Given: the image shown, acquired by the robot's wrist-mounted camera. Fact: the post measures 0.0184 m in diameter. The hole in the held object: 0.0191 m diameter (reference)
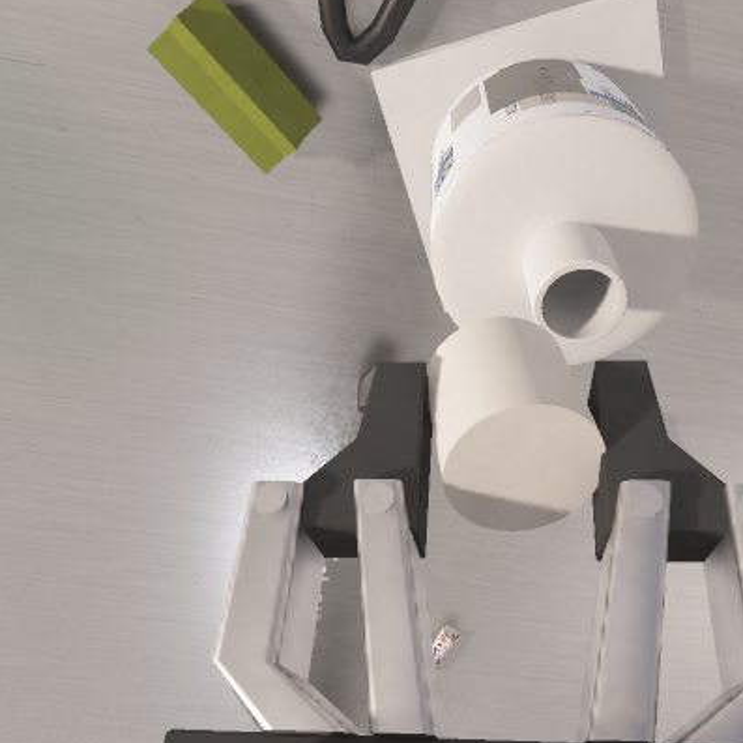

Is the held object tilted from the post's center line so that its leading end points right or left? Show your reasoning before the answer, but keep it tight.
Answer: Leading end at [495, 377]
20 mm back along its center line: [519, 453]
If it were straight, that would be at [504, 453]
The difference has a component of 14.0 px right
At about 6.8 px/mm, that's 14.0 / 6.8 = 2.1 mm
Its tail end leans asin(2.1 / 20) = 6° that way, so its leading end points left
Answer: Left
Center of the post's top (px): [580, 304]
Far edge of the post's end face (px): [587, 344]
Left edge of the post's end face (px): [533, 316]
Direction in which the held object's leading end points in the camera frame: [-0.12, -0.60, 0.79]
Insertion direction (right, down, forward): [-0.01, -0.60, 0.80]
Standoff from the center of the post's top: 23.9 mm
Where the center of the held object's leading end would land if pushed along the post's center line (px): [487, 309]
